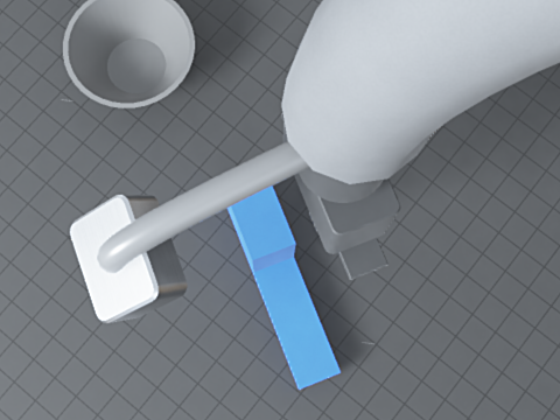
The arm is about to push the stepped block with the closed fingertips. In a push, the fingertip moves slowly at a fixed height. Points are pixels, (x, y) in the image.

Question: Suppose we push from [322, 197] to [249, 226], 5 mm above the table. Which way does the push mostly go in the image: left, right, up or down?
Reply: left

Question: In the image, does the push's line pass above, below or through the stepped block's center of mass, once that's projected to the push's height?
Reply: Above it

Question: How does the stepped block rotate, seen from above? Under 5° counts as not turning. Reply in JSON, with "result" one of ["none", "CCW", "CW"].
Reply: {"result": "CCW"}
